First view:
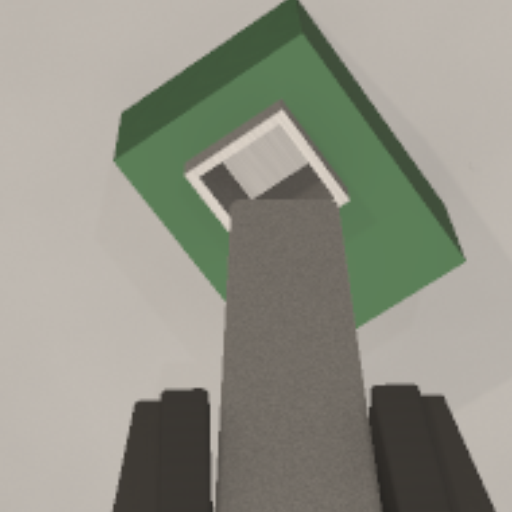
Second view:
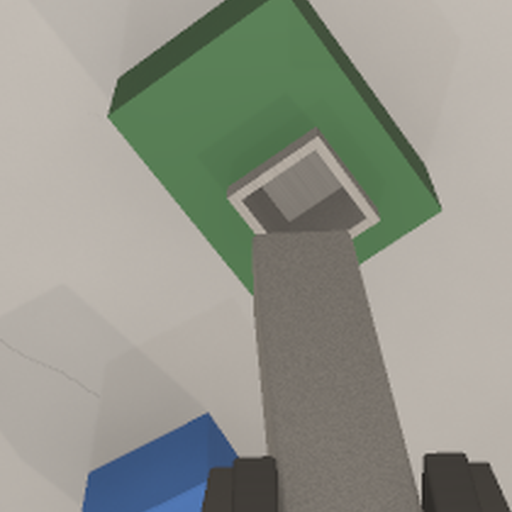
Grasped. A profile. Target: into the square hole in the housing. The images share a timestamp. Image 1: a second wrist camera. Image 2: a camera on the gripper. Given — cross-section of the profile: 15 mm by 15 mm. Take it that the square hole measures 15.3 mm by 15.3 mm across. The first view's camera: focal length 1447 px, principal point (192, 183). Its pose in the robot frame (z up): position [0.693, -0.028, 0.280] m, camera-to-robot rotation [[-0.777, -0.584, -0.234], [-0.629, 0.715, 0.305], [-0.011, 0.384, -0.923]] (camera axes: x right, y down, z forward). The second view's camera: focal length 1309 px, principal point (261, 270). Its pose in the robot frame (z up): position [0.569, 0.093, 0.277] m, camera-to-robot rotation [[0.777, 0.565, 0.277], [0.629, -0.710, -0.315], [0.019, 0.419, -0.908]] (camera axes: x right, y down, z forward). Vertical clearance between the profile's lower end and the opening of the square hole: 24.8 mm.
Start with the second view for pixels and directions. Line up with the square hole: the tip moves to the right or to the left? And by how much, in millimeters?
1.6 mm right
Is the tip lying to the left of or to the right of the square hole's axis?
left
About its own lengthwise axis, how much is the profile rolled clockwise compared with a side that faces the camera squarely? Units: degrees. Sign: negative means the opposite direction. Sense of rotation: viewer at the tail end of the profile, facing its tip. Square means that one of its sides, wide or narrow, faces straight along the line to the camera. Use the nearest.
8
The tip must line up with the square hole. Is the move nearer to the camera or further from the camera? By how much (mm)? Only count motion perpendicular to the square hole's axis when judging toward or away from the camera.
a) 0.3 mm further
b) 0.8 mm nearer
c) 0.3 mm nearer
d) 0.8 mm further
b
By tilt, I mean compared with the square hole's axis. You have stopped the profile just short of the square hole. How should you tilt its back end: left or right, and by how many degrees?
Left, 2°
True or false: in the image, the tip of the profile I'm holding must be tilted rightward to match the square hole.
True
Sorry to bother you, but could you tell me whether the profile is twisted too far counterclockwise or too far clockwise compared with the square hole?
Clockwise
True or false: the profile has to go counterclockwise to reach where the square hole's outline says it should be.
True.
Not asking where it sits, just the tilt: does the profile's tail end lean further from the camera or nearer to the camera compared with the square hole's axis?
further
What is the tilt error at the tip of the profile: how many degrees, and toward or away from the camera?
3° toward the camera
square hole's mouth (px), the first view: (267, 187)
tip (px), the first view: (284, 249)
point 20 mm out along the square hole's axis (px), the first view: (272, 241)
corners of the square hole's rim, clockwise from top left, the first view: (198, 177), (279, 123), (335, 198), (255, 249)
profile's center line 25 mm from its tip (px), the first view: (287, 326)
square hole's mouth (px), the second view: (304, 209)
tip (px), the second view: (302, 276)
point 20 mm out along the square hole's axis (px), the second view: (310, 257)
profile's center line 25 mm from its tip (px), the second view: (316, 361)
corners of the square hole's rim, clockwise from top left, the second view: (241, 200), (315, 149), (366, 218), (293, 266)
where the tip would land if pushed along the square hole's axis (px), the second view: (295, 214)
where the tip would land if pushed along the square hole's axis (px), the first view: (277, 182)
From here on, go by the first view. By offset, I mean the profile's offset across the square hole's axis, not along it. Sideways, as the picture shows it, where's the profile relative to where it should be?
Too far right
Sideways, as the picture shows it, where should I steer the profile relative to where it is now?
Further left
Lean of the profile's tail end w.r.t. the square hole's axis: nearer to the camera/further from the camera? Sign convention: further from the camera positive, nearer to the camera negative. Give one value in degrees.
-3
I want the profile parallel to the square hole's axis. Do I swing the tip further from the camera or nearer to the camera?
nearer
